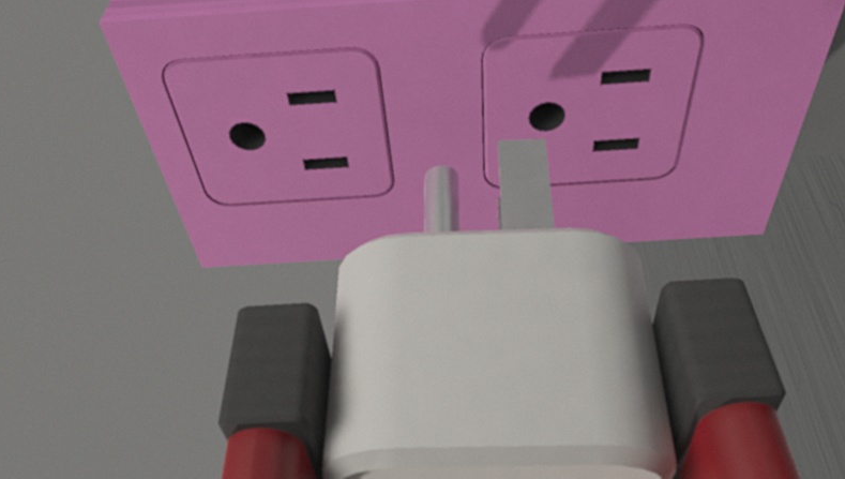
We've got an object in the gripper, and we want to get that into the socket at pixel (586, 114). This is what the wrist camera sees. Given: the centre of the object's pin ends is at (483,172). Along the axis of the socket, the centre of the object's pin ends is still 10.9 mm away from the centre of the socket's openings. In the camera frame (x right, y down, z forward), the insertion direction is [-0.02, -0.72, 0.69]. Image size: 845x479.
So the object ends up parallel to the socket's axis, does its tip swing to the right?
no

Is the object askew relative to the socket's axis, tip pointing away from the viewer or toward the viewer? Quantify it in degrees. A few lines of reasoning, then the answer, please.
If it were straight, the object would be seen about 42° from end-on
It's seen about 51° from end-on
Its back end leans 51 - 42 = 9° away from the viewer, so its tip points toward the viewer
Final answer: toward, 9 degrees
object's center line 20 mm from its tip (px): (488,295)
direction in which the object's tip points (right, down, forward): [0.01, -0.83, 0.56]
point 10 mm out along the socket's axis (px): (597,158)
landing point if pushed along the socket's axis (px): (478,123)
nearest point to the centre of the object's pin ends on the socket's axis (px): (598,162)
